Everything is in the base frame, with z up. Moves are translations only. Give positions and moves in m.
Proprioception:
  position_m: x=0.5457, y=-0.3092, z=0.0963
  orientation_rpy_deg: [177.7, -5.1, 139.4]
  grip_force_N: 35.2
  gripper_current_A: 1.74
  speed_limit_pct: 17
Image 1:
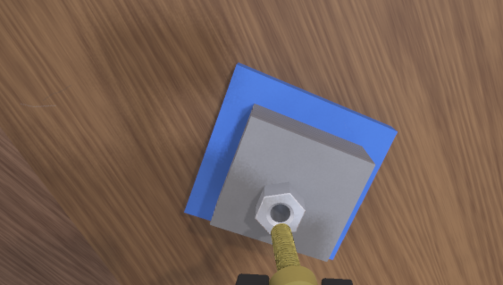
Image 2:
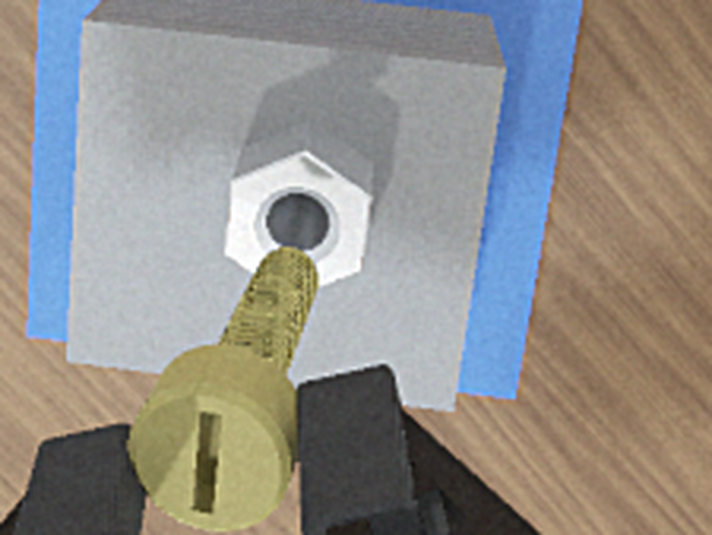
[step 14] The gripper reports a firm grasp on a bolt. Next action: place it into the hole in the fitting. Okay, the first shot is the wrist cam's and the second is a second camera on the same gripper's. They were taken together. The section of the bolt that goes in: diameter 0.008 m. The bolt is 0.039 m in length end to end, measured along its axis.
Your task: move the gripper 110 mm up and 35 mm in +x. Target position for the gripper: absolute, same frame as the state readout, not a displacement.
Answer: x=0.5807, y=-0.3092, z=0.2063

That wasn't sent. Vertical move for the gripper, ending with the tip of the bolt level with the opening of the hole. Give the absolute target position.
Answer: x=0.5457, y=-0.3092, z=0.0825
